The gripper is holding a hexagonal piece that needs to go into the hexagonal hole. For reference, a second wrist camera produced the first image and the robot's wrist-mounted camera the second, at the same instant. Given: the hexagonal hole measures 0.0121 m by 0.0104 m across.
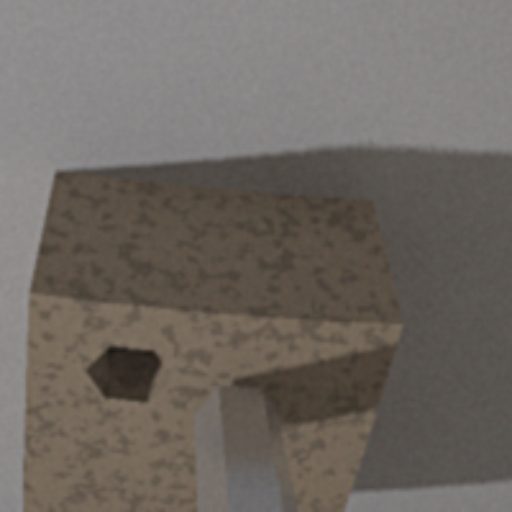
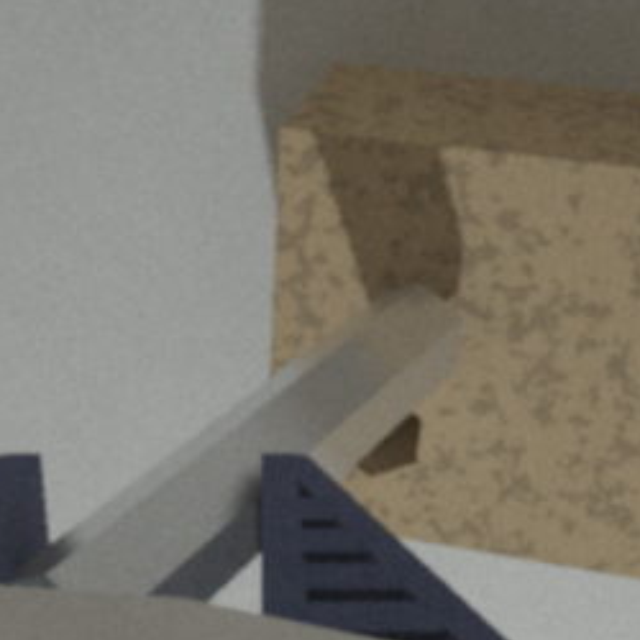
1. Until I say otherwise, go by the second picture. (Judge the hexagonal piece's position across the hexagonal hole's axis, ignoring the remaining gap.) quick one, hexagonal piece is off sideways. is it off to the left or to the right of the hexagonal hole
to the right
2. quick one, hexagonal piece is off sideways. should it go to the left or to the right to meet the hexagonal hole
to the left
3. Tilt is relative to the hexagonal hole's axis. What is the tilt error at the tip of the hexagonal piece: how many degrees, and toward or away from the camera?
5° toward the camera
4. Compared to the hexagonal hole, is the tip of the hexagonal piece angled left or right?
Right.
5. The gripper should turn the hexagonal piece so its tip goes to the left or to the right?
So the tip goes to the left.
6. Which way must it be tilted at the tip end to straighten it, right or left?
left
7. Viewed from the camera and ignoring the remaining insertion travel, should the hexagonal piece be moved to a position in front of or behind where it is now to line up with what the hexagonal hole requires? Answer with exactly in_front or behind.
behind
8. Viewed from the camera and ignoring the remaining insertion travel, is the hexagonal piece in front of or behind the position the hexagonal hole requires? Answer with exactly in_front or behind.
in_front
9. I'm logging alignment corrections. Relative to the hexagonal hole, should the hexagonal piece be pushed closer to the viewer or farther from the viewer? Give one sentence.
It should be pushed farther from the viewer.
